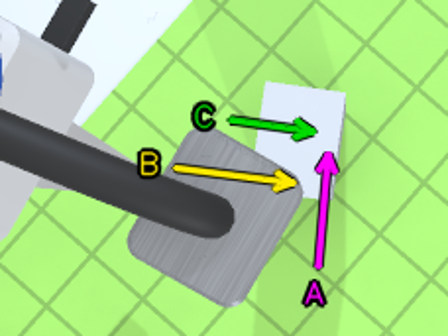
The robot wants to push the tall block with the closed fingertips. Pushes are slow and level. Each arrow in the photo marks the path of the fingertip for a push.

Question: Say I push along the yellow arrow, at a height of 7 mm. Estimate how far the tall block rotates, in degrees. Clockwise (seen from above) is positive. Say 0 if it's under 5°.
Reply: -22
